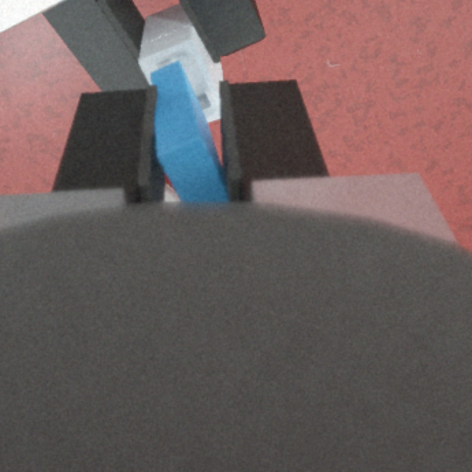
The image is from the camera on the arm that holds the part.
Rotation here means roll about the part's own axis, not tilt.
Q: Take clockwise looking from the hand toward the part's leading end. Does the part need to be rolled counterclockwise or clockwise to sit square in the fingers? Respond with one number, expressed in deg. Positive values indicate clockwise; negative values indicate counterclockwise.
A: +19
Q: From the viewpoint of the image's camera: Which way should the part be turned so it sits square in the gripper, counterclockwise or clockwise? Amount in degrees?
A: 19° clockwise
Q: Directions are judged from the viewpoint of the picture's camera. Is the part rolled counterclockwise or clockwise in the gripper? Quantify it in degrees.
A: 19° counterclockwise
